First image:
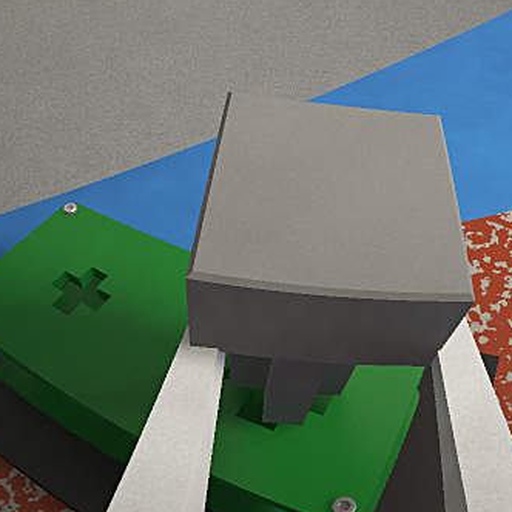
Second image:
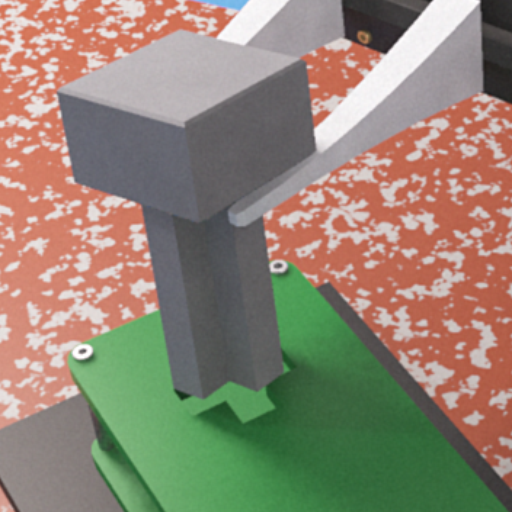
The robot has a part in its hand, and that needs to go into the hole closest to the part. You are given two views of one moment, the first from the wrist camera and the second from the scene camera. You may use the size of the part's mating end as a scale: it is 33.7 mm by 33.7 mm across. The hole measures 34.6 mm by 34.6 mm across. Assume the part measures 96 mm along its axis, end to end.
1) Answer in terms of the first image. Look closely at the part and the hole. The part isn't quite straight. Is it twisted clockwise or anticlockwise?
anticlockwise

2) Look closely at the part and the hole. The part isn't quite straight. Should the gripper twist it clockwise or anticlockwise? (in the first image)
clockwise

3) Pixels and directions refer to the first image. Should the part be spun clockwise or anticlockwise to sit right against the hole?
clockwise

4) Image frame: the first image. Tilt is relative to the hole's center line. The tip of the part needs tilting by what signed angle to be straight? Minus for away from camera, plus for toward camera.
+10°

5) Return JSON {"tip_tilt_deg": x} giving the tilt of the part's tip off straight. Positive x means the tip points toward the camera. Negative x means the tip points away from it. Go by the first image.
{"tip_tilt_deg": -10}

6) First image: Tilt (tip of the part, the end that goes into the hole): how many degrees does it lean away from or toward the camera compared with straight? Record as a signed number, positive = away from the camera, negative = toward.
10°

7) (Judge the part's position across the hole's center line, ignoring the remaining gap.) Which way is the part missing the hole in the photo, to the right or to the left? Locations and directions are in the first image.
It's missing it to the right.

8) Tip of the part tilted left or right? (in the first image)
Left

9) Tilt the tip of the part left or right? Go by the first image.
Right
